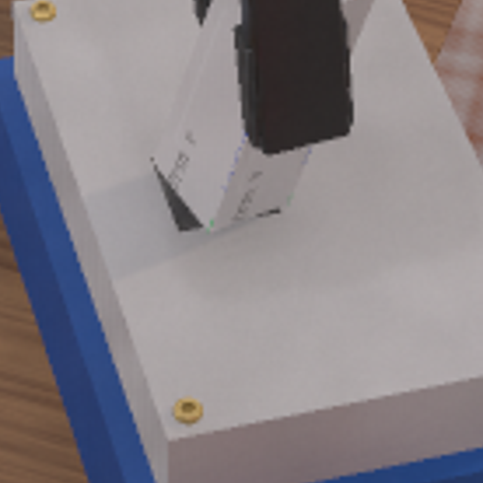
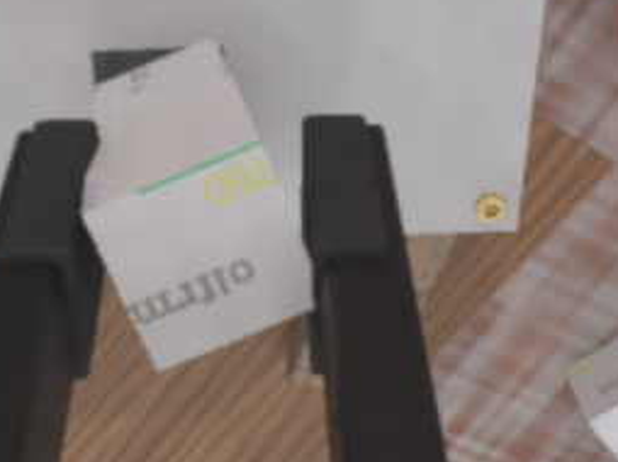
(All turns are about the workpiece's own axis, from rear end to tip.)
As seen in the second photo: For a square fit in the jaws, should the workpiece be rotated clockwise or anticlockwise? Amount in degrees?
clockwise, 20.5°
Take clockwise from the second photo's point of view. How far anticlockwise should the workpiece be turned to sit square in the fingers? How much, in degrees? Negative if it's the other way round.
-20.5
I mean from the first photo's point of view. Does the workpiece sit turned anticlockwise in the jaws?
yes
